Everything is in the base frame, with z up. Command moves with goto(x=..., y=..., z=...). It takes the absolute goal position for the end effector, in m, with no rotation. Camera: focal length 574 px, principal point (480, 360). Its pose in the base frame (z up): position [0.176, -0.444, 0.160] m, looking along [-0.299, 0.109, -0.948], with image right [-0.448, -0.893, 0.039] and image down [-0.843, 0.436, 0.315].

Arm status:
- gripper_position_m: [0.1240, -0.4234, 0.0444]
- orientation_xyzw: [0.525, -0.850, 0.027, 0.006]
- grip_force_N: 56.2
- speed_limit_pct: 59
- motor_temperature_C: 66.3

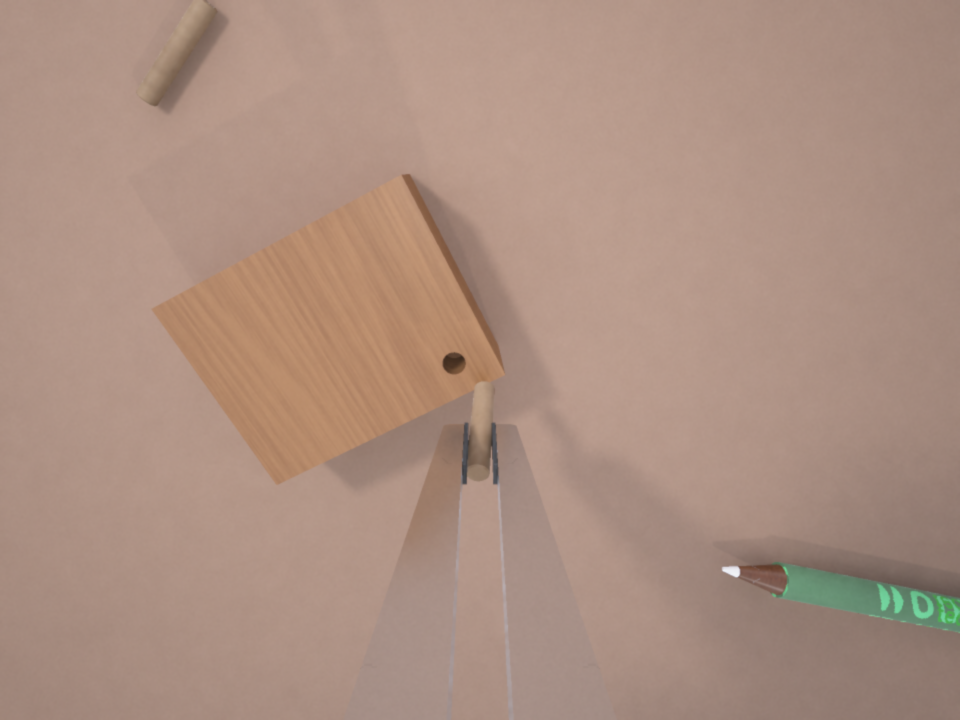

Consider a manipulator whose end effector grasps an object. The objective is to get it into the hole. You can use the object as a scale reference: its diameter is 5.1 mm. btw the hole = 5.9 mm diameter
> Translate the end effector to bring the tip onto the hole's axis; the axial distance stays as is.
goto(x=0.1325, y=-0.4193, z=0.0444)
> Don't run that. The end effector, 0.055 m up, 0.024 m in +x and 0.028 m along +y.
goto(x=0.1480, y=-0.3954, z=0.0994)
